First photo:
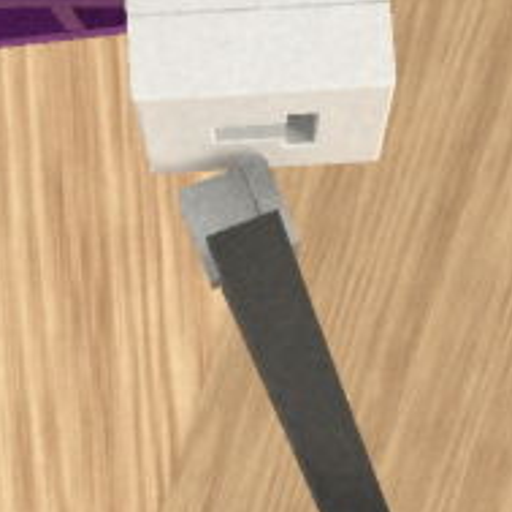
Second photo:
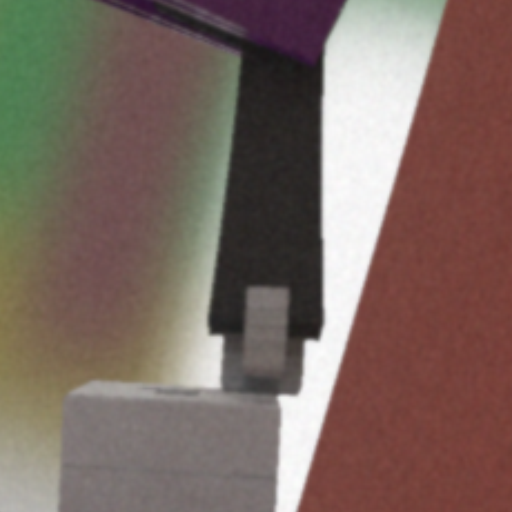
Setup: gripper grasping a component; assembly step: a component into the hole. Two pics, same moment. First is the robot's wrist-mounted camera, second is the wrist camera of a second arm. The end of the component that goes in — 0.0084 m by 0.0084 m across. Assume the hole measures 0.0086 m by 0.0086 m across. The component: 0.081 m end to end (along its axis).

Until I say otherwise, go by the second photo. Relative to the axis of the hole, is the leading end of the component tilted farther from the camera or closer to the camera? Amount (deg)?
Closer, 18°

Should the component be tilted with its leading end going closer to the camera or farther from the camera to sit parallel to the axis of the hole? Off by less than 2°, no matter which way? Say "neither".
Farther

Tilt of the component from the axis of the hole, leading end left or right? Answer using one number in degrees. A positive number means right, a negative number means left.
-1

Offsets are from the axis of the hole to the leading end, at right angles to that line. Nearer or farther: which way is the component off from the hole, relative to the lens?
Nearer

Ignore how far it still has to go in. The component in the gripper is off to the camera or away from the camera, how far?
To the camera, 4.4 mm.

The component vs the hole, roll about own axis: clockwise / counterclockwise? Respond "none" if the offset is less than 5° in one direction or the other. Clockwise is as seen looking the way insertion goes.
none

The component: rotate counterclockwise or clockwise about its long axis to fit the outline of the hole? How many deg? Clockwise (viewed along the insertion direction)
0°

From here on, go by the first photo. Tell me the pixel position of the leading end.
[219, 179]

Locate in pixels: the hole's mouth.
[265, 133]

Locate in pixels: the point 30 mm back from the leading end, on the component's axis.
[345, 492]

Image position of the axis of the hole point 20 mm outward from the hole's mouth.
[280, 367]

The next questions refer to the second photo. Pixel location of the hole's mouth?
[177, 391]

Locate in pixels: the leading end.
[261, 385]

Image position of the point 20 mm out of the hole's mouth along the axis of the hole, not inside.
[187, 194]

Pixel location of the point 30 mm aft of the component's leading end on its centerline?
[279, 105]

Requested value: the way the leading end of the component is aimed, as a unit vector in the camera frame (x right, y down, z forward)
[-0.09, 0.97, -0.23]

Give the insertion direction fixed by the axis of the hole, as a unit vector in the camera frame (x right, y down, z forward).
[-0.04, 1.00, 0.08]

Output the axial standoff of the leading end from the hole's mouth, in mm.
1.3 mm

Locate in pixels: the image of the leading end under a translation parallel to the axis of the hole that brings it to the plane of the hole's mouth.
[260, 399]

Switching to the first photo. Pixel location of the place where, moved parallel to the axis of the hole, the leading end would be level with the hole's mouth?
[218, 165]
